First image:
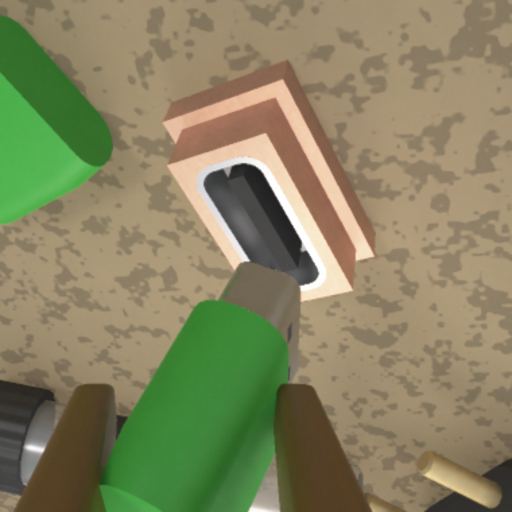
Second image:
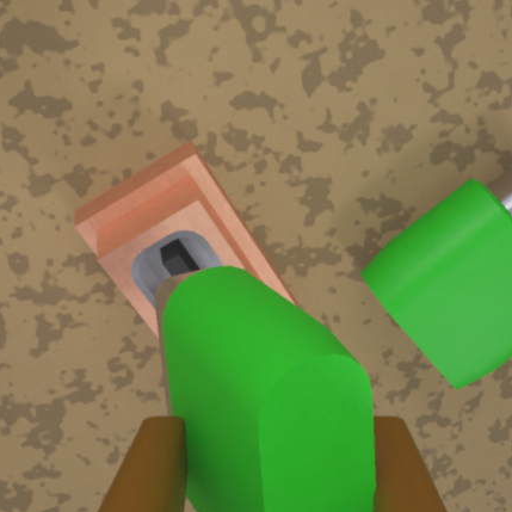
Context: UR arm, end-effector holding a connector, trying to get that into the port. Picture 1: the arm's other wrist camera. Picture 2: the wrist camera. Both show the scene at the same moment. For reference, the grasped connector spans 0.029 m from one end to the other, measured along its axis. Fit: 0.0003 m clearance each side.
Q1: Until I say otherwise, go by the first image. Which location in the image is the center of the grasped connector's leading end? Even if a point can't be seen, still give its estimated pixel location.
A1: [269, 320]

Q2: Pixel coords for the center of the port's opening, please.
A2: [262, 230]

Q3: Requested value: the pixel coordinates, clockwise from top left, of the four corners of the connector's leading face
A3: [237, 255], [302, 278], [297, 376], [242, 354]

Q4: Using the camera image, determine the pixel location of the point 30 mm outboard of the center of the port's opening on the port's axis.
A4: [219, 420]

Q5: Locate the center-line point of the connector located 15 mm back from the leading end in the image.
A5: [214, 426]

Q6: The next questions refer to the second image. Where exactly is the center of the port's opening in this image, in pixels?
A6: [206, 310]

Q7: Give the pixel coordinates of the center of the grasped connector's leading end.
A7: [195, 361]

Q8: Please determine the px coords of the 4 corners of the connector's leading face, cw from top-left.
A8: [151, 280], [219, 264], [234, 435], [171, 455]

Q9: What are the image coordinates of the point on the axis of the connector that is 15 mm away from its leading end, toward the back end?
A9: [251, 421]

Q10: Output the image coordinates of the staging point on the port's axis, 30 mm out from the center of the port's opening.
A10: [246, 472]

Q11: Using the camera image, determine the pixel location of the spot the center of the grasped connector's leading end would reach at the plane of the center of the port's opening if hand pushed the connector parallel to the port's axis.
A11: [182, 299]

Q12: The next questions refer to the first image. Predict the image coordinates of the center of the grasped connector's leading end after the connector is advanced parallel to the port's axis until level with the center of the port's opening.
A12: [284, 244]

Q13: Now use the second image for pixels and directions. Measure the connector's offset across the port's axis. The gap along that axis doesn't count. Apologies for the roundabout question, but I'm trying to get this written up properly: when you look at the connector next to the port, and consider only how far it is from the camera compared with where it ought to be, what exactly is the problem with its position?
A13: It's too close to the camera

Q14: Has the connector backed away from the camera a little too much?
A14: No

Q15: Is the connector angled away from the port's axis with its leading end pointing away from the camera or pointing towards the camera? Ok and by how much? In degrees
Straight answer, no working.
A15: 7° away

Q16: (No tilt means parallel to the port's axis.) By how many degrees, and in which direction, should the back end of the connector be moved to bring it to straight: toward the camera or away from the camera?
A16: 7°, away from the camera

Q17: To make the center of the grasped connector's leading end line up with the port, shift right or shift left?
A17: right

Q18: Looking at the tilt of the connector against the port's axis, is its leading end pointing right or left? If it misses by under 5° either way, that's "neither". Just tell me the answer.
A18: left

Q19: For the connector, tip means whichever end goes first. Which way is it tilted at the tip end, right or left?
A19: left

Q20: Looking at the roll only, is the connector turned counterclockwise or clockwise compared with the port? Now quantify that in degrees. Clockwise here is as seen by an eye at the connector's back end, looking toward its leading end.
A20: 28° clockwise

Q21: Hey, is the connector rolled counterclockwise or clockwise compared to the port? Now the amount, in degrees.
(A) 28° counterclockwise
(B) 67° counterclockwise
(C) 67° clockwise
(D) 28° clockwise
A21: D
